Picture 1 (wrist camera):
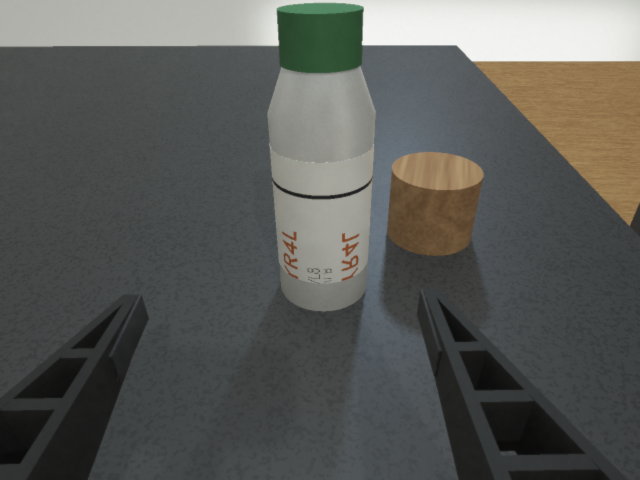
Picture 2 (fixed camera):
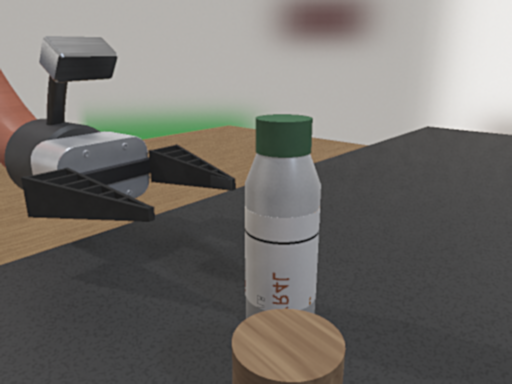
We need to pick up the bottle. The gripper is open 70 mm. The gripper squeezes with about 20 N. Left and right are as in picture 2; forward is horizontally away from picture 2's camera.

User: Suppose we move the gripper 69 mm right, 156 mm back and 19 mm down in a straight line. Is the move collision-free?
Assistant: No.
